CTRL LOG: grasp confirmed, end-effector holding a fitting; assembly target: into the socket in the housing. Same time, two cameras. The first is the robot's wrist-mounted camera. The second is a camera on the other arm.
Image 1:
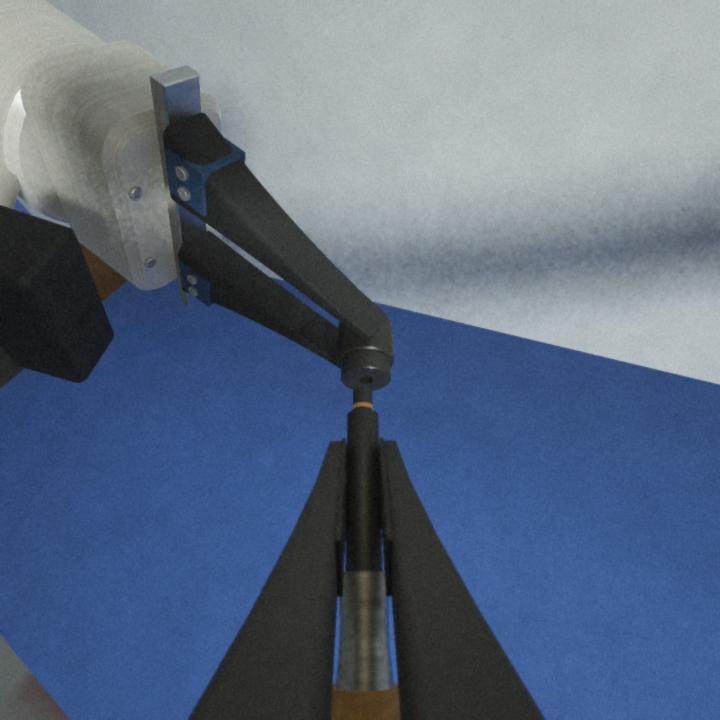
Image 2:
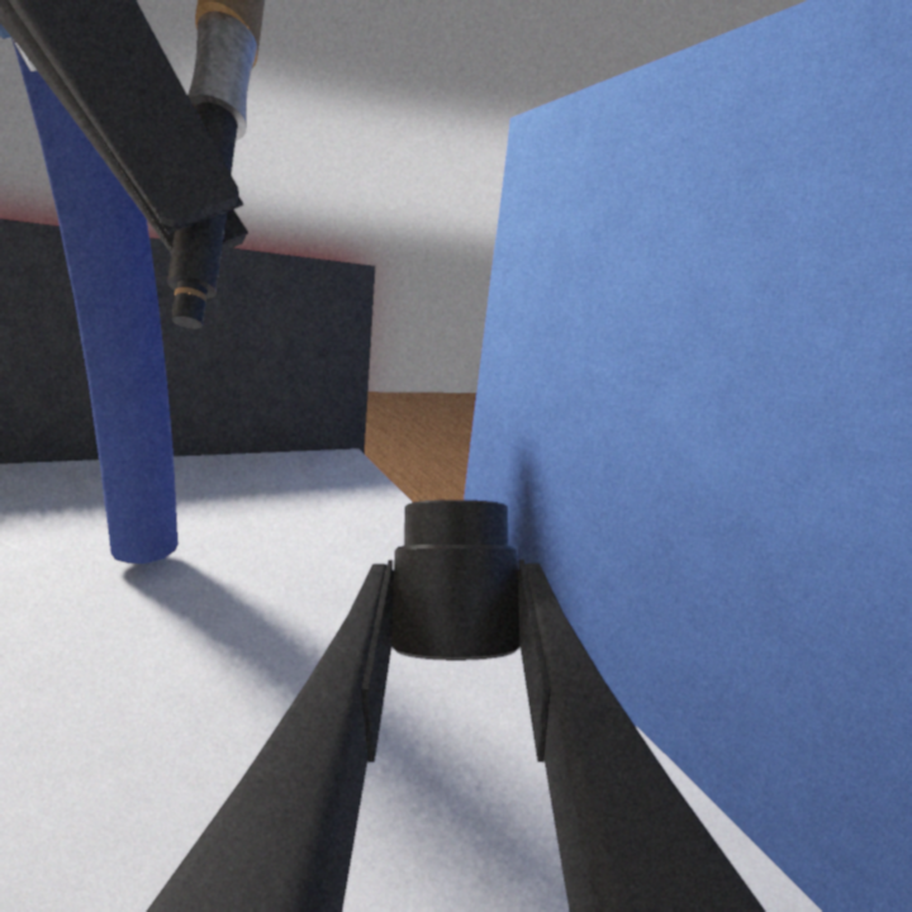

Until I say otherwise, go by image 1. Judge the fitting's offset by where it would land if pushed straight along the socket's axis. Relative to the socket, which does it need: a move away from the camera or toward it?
away

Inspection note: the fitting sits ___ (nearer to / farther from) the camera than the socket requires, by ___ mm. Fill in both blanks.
Nearer to, 44.9 mm

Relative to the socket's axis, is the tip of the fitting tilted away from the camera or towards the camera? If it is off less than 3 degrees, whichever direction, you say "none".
none

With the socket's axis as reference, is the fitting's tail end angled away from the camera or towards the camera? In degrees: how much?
2 degrees away
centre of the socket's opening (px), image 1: [365, 380]
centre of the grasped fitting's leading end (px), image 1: [362, 390]
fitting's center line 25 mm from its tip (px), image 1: [363, 501]
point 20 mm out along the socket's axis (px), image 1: [366, 432]
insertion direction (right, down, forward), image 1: [-0.01, -0.85, 0.53]
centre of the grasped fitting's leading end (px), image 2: [187, 322]
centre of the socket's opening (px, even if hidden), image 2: [455, 505]
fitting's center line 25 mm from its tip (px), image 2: [206, 185]
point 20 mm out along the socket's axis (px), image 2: [455, 395]
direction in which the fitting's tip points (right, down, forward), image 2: [-0.03, 0.98, -0.20]
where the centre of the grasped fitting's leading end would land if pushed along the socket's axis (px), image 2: [168, 495]
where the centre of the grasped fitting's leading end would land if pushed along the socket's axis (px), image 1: [361, 299]
